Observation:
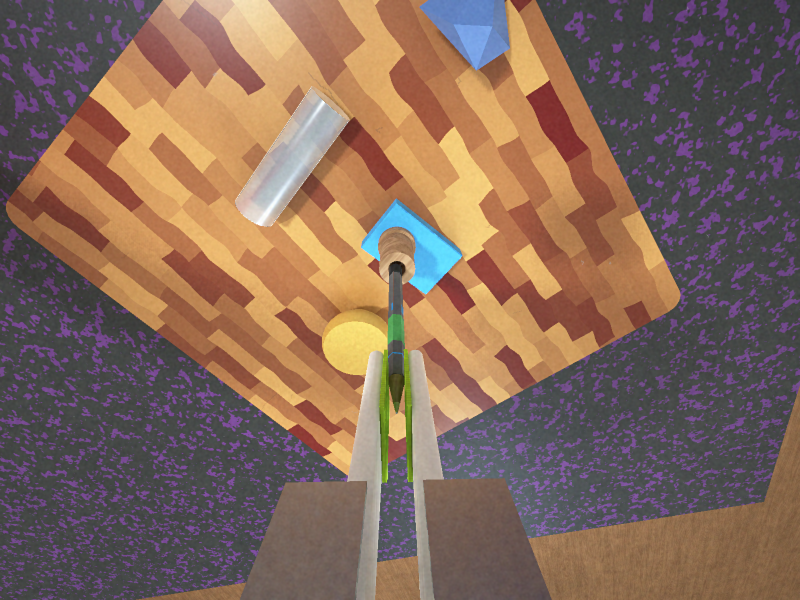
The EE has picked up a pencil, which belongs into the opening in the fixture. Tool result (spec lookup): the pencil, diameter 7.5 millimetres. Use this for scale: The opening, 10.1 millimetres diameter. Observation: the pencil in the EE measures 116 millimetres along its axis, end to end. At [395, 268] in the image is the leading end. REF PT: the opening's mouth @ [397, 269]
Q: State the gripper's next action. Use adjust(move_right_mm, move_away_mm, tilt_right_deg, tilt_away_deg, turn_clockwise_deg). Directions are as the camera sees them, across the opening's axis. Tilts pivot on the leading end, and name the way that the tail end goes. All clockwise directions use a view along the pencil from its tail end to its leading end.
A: adjust(1.0, 0.4, 0, 0, 0)
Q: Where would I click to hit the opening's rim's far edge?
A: [397, 276]
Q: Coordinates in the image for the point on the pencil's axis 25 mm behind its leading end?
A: [395, 287]
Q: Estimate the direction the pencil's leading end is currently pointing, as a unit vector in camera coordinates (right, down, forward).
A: [-0.01, -0.48, 0.88]
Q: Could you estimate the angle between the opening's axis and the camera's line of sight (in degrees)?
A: 25
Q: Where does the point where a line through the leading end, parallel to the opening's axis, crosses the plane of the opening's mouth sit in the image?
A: [395, 268]
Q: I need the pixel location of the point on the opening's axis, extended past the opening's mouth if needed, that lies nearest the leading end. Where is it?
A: [397, 269]
